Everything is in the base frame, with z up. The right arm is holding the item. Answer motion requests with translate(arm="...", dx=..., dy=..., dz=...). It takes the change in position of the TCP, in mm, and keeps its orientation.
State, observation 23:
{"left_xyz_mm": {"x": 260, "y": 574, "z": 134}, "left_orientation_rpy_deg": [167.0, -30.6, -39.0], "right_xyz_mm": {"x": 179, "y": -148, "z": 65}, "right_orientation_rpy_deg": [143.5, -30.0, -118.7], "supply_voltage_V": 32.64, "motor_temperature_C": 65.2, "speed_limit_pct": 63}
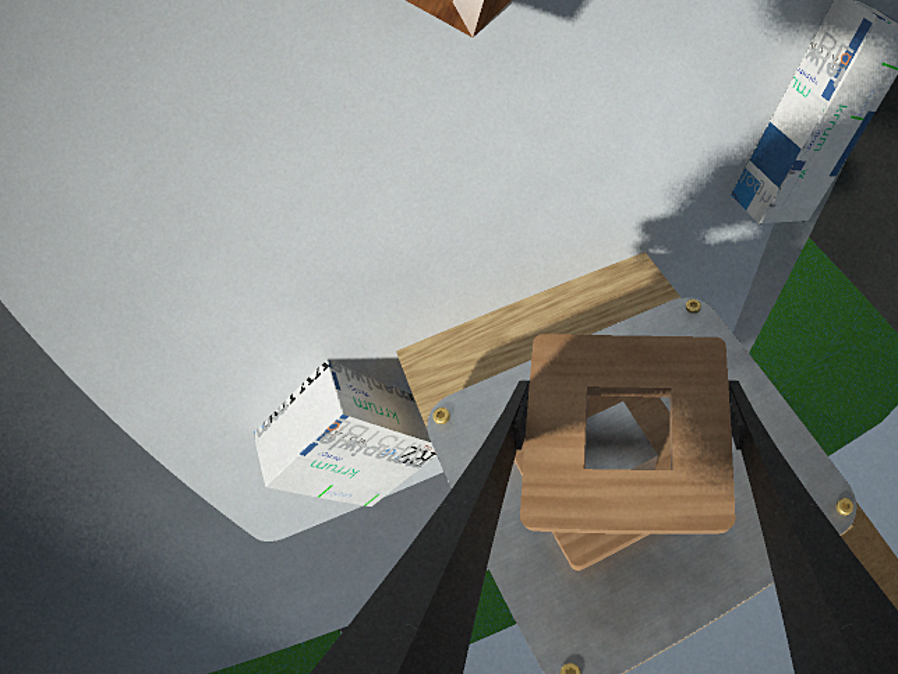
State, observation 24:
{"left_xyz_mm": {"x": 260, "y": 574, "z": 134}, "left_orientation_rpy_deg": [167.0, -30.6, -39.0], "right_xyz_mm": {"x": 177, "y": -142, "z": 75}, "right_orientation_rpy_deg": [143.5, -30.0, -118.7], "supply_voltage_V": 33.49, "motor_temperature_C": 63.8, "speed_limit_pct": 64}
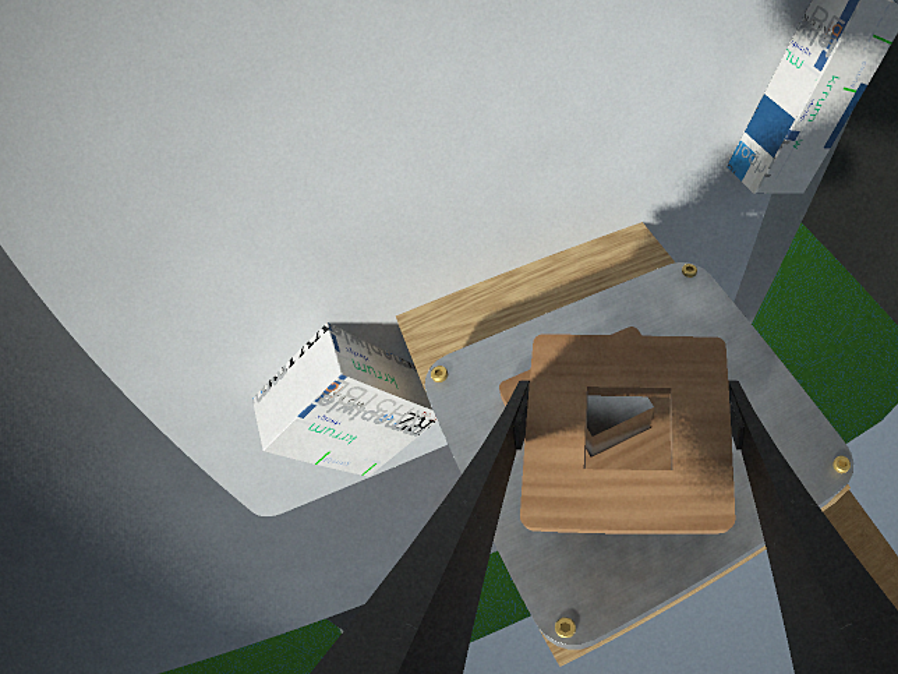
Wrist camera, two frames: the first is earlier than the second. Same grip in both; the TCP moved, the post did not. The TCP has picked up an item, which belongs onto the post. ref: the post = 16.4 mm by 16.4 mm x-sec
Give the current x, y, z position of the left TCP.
{"x": 260, "y": 574, "z": 134}
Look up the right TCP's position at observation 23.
{"x": 179, "y": -148, "z": 65}
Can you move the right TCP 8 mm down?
translate(arm="right", dx=0, dy=0, dz=-8)
